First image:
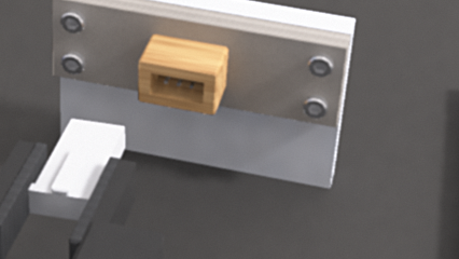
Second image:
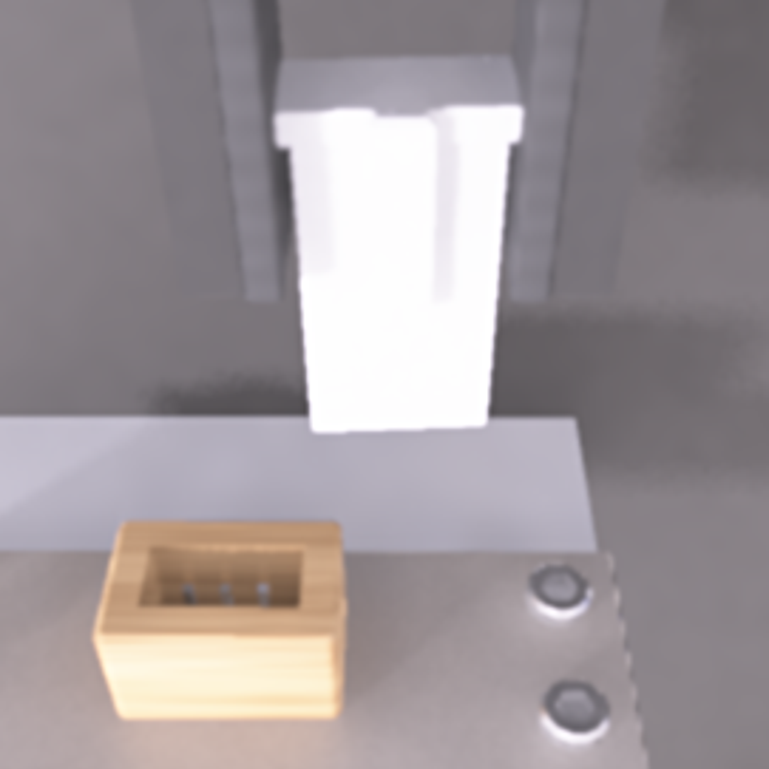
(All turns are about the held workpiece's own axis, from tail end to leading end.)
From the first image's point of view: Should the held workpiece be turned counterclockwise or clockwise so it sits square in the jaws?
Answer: clockwise
